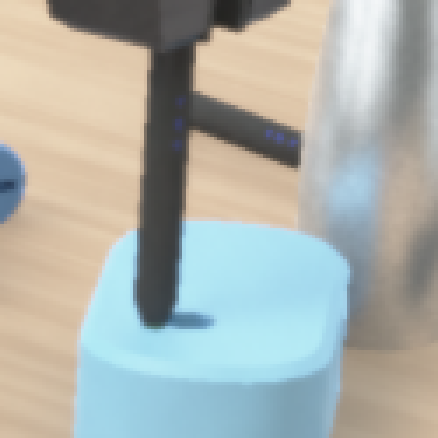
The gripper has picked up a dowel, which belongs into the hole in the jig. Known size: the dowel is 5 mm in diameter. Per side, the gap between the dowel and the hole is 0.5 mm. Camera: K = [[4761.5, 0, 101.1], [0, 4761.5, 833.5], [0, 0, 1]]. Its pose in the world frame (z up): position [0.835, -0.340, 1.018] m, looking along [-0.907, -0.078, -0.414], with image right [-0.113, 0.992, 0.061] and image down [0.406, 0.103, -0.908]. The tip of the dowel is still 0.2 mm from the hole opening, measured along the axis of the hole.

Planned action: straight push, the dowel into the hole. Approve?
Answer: Not yet. Shift the dowel 4 mm right and 3 mm farther from the camera. Then guide it straight in.

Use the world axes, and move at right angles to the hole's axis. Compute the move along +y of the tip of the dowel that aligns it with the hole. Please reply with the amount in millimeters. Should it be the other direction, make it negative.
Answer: +3

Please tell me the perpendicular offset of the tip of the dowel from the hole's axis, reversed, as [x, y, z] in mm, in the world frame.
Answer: [-3.7, 3.3, 0.0]

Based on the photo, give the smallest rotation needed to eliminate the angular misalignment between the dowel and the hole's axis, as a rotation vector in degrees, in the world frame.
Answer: [0, 0, 0]

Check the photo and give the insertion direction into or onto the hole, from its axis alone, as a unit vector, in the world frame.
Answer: [0.00, 0.00, -1.00]

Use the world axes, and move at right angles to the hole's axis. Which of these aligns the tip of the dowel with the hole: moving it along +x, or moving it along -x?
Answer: -x
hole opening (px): (186, 320)
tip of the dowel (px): (153, 326)
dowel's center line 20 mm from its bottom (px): (166, 149)
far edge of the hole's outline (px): (187, 311)
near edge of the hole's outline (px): (186, 328)
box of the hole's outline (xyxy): [159, 311, 214, 329]
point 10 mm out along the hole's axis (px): (193, 232)
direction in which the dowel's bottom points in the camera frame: [-0.06, 0.91, 0.41]
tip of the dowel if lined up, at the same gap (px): (187, 318)
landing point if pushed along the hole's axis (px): (153, 328)
